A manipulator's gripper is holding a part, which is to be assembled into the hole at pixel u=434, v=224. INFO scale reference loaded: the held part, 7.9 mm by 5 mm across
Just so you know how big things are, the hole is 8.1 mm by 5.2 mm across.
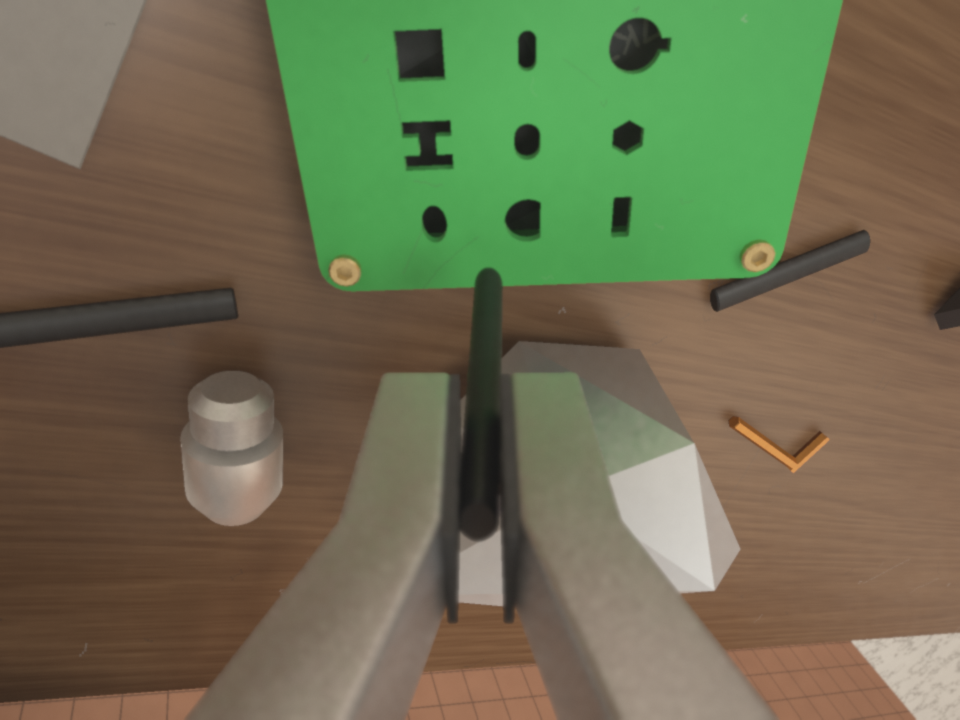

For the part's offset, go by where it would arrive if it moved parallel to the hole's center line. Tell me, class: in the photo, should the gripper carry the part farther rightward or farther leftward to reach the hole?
It should carry it farther leftward.

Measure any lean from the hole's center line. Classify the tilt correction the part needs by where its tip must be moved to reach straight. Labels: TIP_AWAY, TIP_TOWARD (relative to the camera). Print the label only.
TIP_AWAY

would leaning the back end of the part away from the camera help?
no

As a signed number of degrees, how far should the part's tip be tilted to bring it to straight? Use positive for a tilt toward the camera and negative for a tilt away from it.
-2°

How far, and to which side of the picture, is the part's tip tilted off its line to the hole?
2° to the right

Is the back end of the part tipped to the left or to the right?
left
